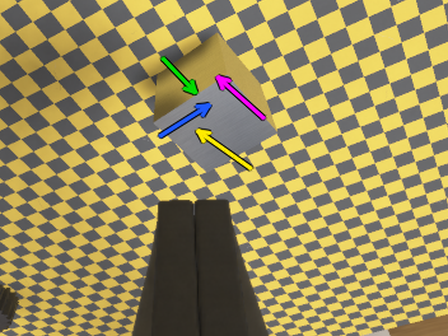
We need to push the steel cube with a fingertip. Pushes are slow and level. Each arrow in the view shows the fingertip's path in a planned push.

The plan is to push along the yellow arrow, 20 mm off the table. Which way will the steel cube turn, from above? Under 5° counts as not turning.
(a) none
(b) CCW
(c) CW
c
